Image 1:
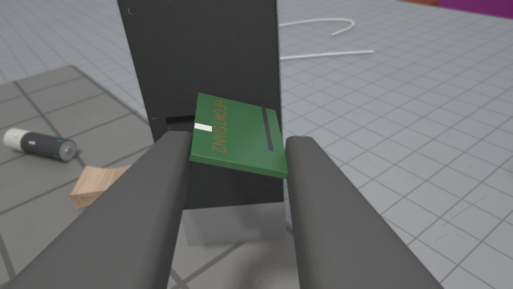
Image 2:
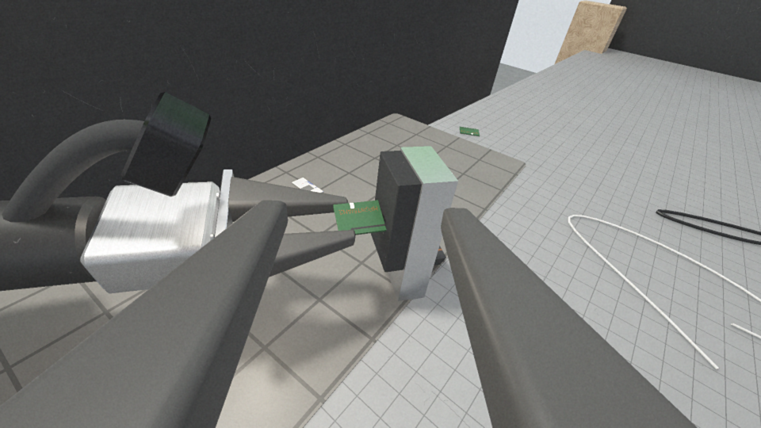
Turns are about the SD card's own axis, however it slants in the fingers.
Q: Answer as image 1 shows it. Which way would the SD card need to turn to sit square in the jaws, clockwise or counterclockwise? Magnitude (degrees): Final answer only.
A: 13° counterclockwise
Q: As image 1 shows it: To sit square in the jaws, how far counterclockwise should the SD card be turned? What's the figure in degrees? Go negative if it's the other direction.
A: 13
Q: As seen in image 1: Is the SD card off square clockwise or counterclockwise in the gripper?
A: clockwise
